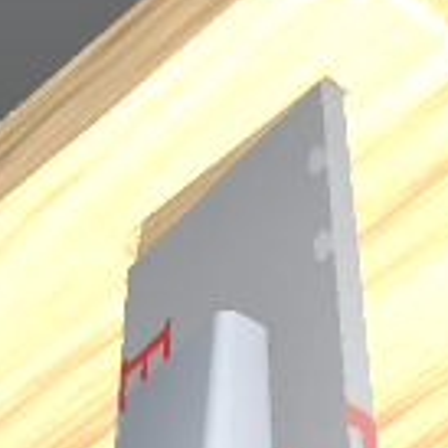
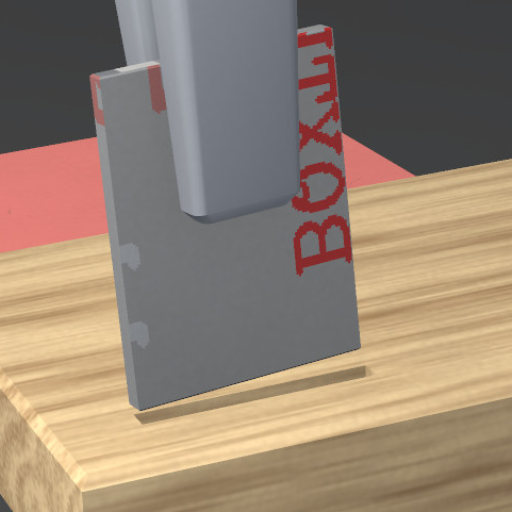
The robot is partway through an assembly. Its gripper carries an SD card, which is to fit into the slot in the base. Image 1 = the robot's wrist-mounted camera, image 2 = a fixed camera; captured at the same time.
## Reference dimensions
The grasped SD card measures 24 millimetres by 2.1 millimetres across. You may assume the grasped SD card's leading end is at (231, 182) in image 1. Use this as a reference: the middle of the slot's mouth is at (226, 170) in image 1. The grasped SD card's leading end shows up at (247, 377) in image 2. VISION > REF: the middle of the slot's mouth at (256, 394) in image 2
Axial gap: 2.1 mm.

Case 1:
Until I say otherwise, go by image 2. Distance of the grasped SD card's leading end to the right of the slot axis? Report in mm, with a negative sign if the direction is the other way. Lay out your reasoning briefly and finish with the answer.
Leading end at (247, 377), slot at (256, 394)
Gap along the axis ≈ 2.1 mm
Pushed straight in, it lands at (248, 396)
Its miss has a component of 8.4 px to the left
Scale that way ≈ 10.48 px/mm
Offset = 8.4 / 10.48 = 0.8 mm
Final answer: -0.8

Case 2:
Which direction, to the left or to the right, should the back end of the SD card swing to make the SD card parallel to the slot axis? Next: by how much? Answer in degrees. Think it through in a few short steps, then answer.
Leading end at (247, 377)
10 mm back along its center line: (236, 278)
If it were straight, that would be at (243, 280)
The difference has a component of 6.5 px to the left
At about 10.69 px/mm, that's 6.5 / 10.69 = 0.6 mm
Its back end leans asin(0.6 / 10) = 3° that way, so its leading end points to the right
Final answer: 3° right

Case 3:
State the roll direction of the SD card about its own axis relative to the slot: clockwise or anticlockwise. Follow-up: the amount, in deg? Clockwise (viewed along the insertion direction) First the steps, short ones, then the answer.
Across its leading end, its midline runs from (134, 409) to (355, 346)
Matched to the slot, that would run from (129, 405) to (361, 349)
So it's rolled about 5° anticlockwise
Final answer: 5° anticlockwise

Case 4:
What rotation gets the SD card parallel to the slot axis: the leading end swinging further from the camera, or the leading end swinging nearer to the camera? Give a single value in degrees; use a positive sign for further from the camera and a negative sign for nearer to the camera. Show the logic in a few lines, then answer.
If it were straight, the SD card would be seen about 65° from end-on
It's seen about 69° from end-on
Its back end leans 69 - 65 = 4° further from the camera, so its leading end points nearer to the camera
Final answer: 4
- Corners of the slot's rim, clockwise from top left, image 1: (112, 243), (326, 73), (349, 92), (135, 260)
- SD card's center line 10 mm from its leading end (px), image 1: (231, 287)
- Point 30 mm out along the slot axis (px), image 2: (245, 95)
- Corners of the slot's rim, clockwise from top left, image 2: (133, 414), (365, 365), (376, 374), (142, 424)
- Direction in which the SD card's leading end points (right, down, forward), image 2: [0.12, 0.95, 0.28]
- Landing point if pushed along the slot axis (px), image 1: (233, 163)
